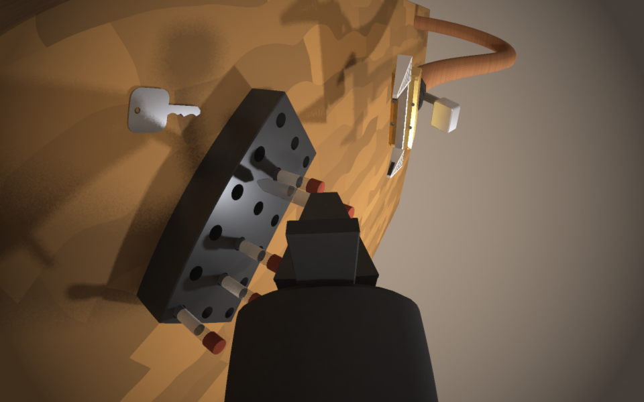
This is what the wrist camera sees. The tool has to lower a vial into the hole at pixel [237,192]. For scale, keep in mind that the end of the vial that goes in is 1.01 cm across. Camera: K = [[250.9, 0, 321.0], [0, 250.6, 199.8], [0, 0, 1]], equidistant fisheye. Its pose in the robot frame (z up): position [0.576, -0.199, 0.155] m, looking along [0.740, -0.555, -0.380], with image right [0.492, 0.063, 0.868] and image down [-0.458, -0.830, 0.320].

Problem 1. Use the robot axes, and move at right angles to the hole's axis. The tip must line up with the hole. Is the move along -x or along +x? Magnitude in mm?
-x, 18.6 mm
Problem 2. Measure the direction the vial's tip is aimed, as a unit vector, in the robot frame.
[0.05, -0.03, -1.00]
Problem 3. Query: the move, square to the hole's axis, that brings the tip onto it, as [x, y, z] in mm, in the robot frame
[-18.6, -1.1, 0.0]
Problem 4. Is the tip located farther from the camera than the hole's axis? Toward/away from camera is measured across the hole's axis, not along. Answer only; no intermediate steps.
yes
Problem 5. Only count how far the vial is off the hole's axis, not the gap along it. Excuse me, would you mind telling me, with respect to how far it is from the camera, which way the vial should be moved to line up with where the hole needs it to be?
Nearer the camera
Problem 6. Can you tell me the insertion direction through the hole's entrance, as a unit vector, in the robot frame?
[0.00, 0.00, -1.00]
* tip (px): (257, 181)
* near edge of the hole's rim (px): (232, 190)
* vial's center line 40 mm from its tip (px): (300, 197)
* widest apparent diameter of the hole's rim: 17 px
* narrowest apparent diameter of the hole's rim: 11 px
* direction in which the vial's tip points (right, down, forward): [-0.84, -0.31, 0.43]
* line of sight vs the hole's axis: 49.2°
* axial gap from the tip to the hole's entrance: 3.1 mm
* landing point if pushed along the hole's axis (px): (254, 180)
